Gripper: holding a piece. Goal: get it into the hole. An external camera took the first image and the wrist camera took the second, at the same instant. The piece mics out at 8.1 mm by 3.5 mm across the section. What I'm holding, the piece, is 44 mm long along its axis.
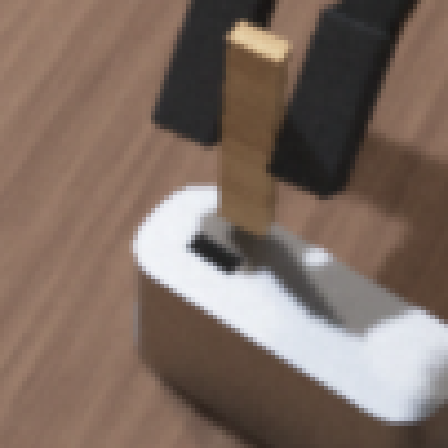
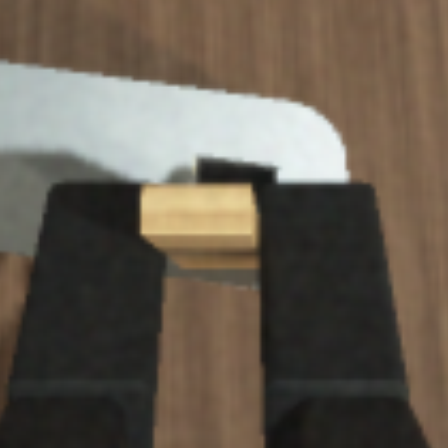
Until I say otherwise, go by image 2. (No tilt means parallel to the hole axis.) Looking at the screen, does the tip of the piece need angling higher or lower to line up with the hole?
Higher
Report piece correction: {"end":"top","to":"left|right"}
{"end":"top","to":"right"}
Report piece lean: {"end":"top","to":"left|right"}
{"end":"top","to":"left"}
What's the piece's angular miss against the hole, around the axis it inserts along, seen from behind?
8 degrees counterclockwise
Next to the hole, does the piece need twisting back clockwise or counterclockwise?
clockwise
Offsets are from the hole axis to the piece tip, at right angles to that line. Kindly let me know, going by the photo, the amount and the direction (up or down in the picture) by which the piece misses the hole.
Down, 6.9 mm
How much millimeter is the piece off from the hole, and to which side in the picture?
1.3 mm to the left
